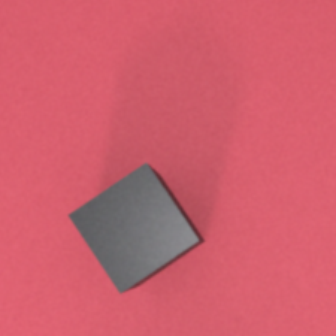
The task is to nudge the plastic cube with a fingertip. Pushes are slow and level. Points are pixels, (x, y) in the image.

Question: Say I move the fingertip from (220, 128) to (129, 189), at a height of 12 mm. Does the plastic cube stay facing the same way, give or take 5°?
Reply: No
